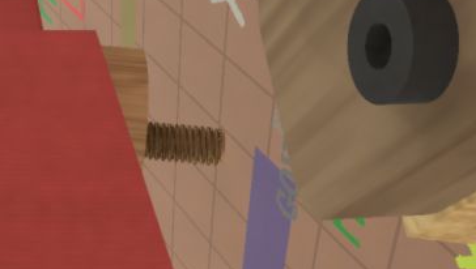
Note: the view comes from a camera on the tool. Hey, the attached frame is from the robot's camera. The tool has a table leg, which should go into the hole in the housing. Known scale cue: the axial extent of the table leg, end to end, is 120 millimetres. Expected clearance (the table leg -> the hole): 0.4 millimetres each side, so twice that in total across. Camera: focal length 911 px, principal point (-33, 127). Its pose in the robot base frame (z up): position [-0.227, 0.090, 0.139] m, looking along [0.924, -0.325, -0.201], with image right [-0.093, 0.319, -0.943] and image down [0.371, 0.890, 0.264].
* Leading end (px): (220, 147)
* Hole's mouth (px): (378, 46)
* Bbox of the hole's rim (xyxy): [365, 22, 391, 70]
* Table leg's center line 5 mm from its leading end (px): (186, 144)
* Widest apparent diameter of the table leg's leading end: 39 px
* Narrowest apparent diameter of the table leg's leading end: 10 px
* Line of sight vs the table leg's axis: 76°
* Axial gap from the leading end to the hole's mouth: 0.0206 m
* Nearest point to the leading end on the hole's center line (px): (239, 49)
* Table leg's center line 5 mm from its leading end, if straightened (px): (188, 148)
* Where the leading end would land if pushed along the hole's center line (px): (351, 142)
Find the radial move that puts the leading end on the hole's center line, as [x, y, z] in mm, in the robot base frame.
[-12.8, -9.5, -2.4]
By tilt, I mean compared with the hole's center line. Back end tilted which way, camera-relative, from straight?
Away from the camera.
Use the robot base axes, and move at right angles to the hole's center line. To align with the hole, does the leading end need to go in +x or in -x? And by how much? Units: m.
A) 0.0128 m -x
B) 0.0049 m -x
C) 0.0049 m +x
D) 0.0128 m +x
A
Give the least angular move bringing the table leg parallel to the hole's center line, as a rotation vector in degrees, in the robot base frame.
[-10, -4, -1]
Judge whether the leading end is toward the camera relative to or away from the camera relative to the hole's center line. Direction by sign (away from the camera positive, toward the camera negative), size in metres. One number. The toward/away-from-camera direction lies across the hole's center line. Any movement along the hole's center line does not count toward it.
+0.0080
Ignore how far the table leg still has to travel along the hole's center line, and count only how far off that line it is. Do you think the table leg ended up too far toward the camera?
No
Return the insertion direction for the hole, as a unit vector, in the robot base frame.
[-0.01, 0.25, -0.97]
